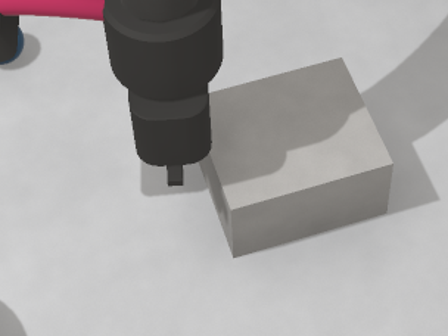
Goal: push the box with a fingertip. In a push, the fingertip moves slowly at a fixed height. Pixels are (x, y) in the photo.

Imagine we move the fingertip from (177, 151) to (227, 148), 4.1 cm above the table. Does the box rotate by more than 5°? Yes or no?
No
